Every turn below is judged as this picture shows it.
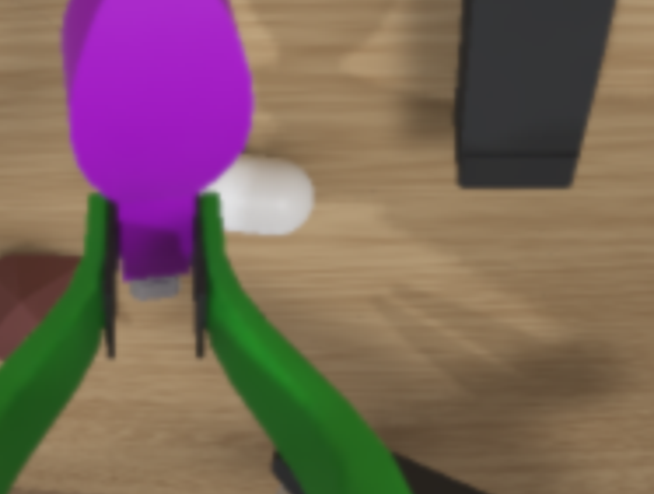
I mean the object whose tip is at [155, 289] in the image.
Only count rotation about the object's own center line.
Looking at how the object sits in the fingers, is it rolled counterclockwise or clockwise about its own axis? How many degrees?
Counterclockwise, 8°
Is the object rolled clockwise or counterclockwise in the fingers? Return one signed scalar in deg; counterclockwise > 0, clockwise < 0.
8
